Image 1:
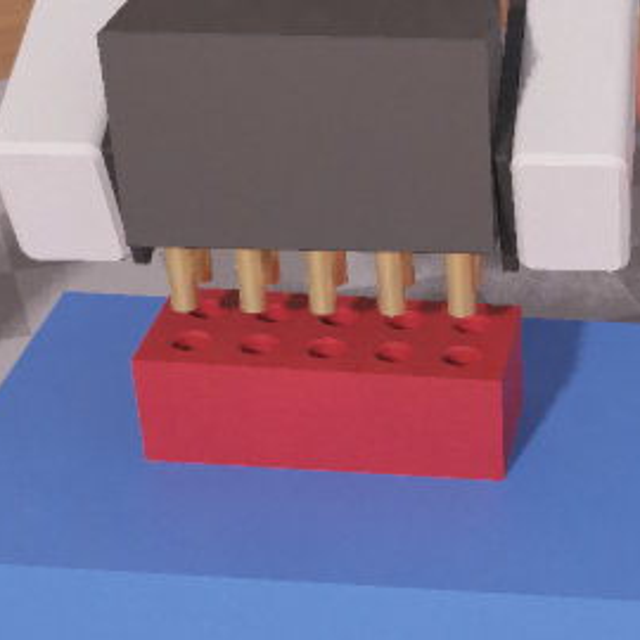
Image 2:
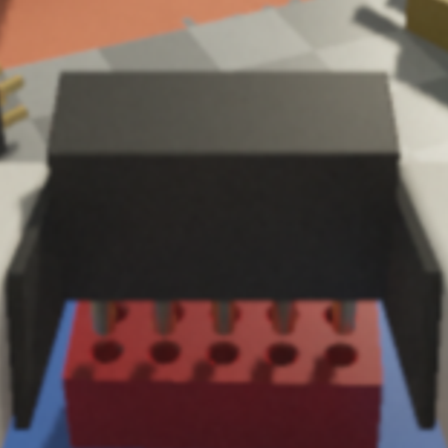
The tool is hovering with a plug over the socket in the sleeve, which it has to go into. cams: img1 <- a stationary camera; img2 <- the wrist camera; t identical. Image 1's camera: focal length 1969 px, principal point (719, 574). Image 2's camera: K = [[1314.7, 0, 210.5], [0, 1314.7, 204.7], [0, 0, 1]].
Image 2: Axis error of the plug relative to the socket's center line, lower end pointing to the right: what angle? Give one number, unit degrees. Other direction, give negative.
-1

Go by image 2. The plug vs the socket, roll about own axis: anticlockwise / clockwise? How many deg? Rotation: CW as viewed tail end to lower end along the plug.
Anticlockwise, 2°

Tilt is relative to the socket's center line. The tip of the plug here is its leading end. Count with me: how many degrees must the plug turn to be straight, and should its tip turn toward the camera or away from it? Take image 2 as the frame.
3 degrees, toward the camera.

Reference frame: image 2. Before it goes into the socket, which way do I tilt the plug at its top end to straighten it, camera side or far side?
Far side
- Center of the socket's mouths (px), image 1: (332, 331)
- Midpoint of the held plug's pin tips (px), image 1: (329, 294)
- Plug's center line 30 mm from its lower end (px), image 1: (307, 42)
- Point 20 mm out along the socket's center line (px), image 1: (319, 175)
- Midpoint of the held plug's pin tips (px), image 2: (223, 306)
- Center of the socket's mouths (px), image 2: (224, 333)
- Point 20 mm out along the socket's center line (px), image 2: (221, 219)
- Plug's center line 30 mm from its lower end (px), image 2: (223, 131)
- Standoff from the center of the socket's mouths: 0.0049 m
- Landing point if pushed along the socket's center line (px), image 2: (224, 333)
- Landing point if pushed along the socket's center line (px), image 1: (332, 332)
